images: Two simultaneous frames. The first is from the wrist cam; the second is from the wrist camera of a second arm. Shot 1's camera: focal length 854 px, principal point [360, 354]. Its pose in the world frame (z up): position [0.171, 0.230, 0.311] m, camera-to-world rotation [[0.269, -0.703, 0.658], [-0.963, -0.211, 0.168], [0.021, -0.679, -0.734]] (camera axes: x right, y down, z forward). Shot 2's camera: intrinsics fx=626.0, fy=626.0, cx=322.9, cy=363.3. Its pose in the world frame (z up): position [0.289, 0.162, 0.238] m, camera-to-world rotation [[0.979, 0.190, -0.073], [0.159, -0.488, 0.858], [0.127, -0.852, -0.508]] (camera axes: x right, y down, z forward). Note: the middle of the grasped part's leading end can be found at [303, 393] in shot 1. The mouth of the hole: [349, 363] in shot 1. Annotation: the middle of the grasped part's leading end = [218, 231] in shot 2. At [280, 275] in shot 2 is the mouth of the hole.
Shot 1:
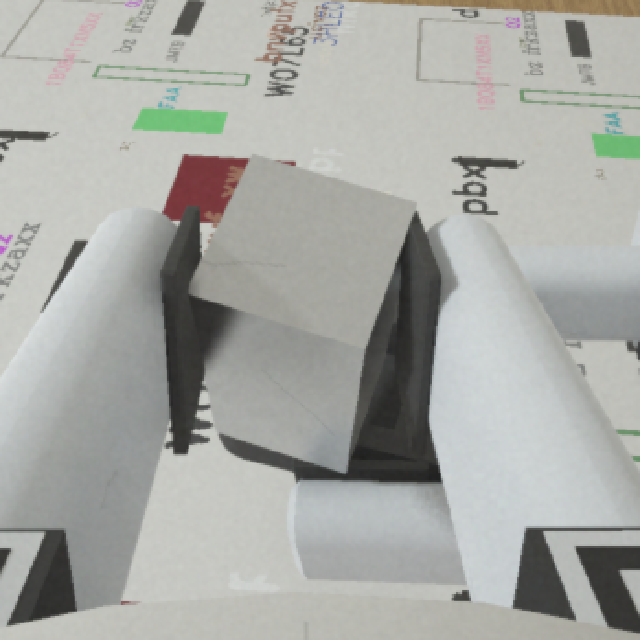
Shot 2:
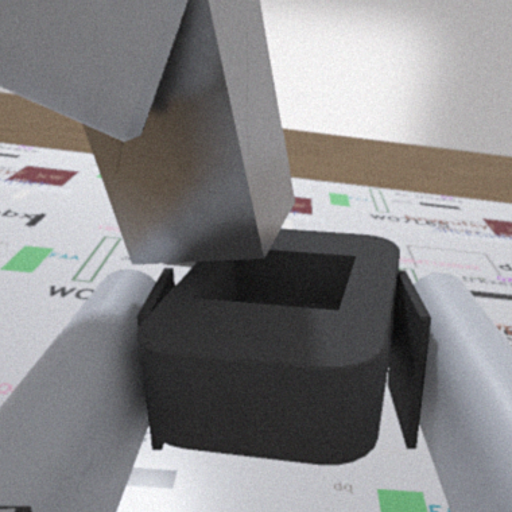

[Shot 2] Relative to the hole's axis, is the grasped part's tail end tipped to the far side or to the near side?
near side

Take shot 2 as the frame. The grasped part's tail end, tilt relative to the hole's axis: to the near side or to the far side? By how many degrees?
near side, 3.3 deg

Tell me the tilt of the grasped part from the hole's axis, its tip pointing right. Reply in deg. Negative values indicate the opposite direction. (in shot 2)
+9.6

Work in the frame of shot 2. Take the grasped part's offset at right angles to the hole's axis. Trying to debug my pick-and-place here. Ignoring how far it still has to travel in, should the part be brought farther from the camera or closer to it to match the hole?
Closer

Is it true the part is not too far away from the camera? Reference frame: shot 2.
No

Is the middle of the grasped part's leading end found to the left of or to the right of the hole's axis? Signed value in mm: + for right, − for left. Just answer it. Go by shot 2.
-10.1

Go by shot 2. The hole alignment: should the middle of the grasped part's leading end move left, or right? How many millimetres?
right, 10.1 mm

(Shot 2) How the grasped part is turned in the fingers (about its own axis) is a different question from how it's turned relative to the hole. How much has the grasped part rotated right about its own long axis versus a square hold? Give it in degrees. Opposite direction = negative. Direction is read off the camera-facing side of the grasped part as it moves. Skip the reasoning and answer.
-18.7
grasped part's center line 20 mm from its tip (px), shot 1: [304, 338]
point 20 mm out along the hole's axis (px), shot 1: [348, 290]
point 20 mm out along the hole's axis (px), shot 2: [278, 151]
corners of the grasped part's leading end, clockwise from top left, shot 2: [181, 210], [295, 202], [264, 258], [132, 265]
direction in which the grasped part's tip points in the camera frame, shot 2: [0.14, 0.81, 0.57]
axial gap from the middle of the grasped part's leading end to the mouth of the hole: 5.1 mm
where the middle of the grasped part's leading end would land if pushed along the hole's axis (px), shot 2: [220, 259]
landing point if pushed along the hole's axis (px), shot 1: [304, 410]

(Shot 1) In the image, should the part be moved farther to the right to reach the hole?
Yes

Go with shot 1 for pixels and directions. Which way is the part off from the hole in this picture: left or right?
left
